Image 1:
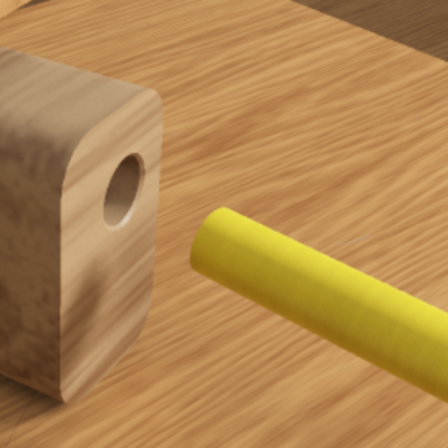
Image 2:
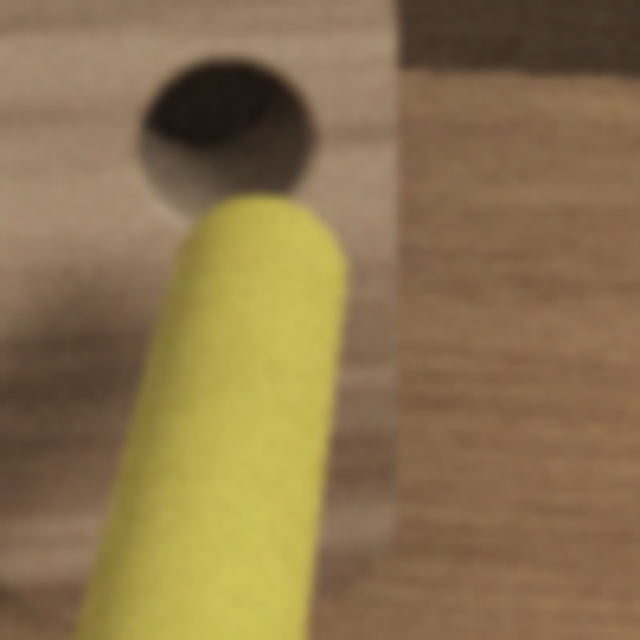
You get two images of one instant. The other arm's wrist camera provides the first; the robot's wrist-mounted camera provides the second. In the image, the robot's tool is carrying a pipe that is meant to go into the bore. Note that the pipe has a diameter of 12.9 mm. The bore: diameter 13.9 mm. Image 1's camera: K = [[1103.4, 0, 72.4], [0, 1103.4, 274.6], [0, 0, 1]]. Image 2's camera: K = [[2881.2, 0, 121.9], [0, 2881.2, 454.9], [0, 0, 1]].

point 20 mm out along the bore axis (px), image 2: (249, 229)
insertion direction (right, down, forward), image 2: [-0.06, -0.40, 0.91]
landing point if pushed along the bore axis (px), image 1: (125, 210)
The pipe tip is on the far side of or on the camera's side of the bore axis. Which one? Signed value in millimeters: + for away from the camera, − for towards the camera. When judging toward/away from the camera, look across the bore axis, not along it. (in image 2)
4.6
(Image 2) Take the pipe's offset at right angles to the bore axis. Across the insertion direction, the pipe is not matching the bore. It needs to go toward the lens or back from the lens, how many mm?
Toward the lens, 4.6 mm.
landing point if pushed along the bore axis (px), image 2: (236, 200)
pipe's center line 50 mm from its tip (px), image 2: (199, 590)
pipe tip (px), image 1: (211, 240)
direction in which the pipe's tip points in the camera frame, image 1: [-0.73, -0.42, 0.54]
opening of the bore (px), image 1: (124, 192)
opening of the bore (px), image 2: (224, 146)
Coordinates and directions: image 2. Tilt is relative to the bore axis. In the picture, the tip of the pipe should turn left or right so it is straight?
left
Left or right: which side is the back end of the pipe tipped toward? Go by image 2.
Left
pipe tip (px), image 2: (259, 278)
